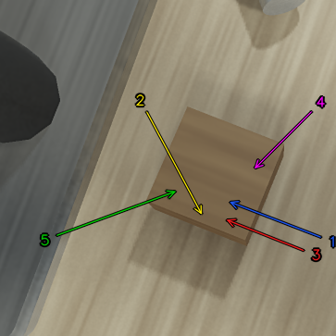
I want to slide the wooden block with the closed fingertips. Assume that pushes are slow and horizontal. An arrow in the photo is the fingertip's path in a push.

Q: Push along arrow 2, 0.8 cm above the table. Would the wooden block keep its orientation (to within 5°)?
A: No.
